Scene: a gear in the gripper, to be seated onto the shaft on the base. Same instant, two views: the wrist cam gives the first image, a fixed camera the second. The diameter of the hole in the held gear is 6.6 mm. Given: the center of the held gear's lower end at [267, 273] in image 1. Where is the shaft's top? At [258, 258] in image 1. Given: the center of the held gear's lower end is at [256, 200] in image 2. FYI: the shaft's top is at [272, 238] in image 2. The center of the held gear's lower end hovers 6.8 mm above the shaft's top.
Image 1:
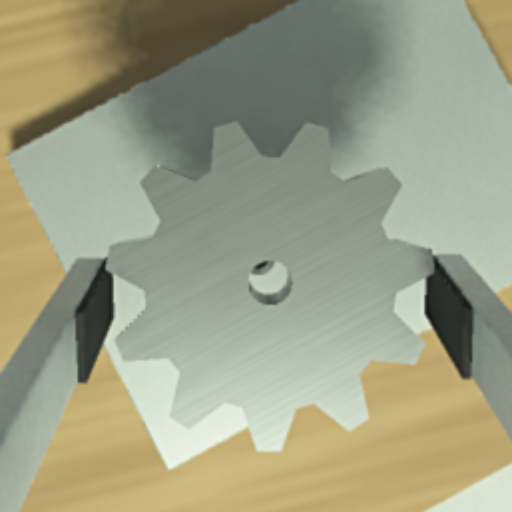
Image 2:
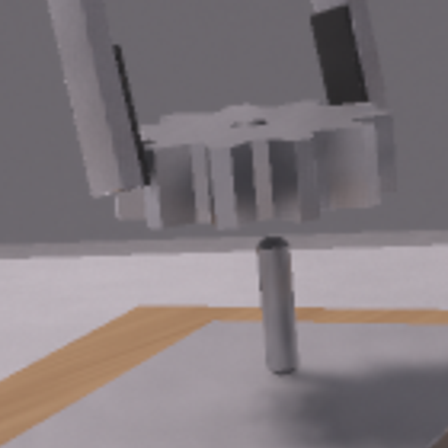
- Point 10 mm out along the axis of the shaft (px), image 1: [259, 263]
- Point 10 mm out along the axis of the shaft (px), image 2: [267, 181]
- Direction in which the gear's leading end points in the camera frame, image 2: [0.10, 0.96, 0.28]
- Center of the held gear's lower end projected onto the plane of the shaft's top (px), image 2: [259, 239]
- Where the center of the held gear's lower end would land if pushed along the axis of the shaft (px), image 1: [266, 269]
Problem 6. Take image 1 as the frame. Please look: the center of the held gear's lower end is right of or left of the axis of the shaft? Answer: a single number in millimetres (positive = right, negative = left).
+1.4
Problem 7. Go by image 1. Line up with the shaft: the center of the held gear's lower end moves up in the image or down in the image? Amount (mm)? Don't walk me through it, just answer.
Up, 1.9 mm
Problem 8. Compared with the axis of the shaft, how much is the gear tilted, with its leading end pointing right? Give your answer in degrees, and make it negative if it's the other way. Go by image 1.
0
